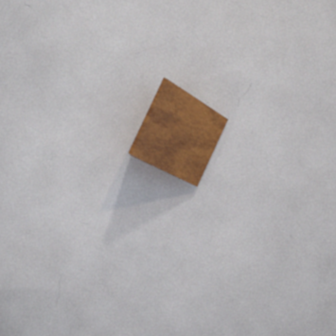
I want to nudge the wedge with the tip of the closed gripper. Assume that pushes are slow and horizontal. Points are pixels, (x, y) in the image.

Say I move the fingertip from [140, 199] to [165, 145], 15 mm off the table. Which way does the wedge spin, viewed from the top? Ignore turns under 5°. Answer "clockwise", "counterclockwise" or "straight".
straight
